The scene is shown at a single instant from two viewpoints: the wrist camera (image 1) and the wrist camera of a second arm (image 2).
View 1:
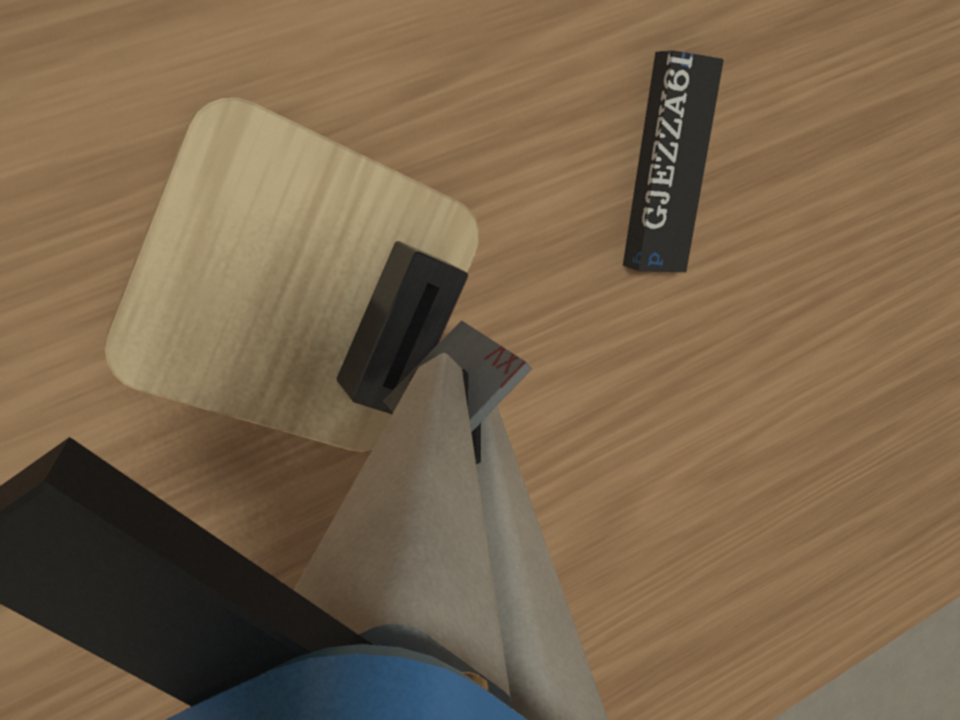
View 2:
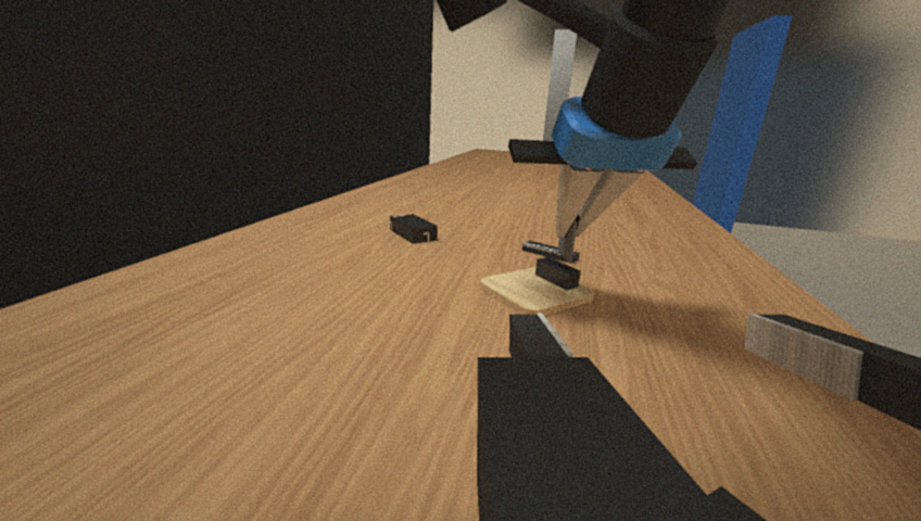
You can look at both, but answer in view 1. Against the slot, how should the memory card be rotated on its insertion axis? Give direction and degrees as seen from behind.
Anticlockwise 23°

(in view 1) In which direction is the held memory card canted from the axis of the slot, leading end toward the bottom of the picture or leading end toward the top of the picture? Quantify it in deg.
Down, 1°

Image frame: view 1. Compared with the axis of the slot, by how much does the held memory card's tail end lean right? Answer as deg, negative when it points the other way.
-1

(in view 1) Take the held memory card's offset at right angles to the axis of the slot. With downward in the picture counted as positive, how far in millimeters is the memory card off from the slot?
+4 mm
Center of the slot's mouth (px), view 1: [410, 337]
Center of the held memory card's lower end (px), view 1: [425, 363]
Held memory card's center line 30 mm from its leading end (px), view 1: [479, 409]
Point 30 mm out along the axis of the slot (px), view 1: [462, 380]
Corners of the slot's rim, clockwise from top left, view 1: [427, 282], [439, 287], [394, 390], [382, 386]
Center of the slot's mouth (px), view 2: [558, 264]
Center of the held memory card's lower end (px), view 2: [564, 257]
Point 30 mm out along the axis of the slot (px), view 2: [563, 228]
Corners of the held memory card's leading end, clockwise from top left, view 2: [557, 252], [559, 252], [572, 262], [569, 262]
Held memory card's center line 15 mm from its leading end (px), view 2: [566, 238]
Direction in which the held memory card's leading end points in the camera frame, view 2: [-0.03, 0.94, 0.35]
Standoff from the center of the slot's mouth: 7 mm
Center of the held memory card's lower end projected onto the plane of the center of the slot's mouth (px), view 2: [563, 265]
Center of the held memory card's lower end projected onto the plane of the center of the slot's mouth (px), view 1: [414, 353]
